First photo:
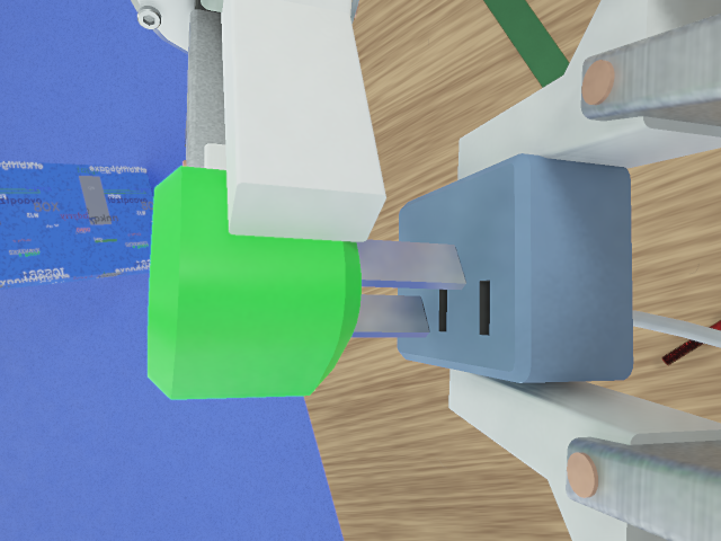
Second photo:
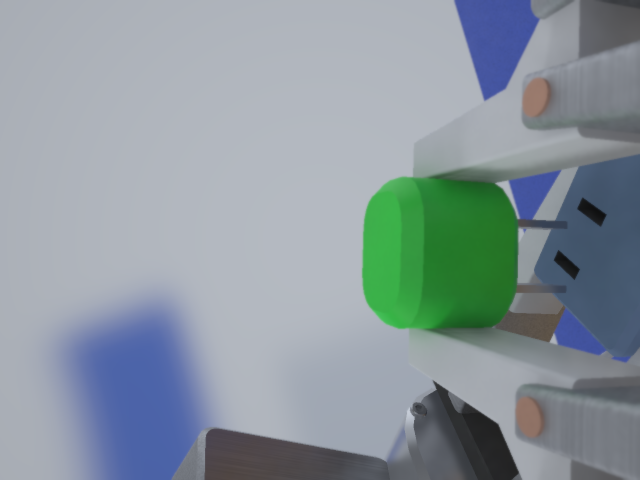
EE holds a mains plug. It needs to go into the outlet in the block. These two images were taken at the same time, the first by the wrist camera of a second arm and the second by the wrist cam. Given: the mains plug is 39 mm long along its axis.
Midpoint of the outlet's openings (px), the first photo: (462, 307)
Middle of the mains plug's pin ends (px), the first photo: (441, 293)
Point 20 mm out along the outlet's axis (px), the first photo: (333, 305)
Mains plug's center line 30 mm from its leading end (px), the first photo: (224, 286)
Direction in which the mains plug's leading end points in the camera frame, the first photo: [0.95, 0.04, 0.32]
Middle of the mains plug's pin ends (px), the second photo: (557, 256)
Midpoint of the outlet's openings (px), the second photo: (578, 238)
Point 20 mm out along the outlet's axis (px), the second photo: (493, 235)
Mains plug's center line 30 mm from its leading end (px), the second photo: (422, 253)
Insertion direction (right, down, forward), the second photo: [0.96, 0.03, 0.26]
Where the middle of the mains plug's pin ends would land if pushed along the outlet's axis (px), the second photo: (577, 257)
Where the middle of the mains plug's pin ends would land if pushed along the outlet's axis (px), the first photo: (473, 294)
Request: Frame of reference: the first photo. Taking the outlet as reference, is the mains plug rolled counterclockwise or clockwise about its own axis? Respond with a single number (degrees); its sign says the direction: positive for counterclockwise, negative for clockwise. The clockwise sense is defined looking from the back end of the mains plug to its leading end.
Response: 32
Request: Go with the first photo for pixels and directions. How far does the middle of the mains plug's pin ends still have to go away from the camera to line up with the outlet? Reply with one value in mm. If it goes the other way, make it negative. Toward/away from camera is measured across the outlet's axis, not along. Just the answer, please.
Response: 3.3
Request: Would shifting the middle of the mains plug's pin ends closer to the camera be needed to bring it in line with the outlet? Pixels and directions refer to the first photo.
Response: No
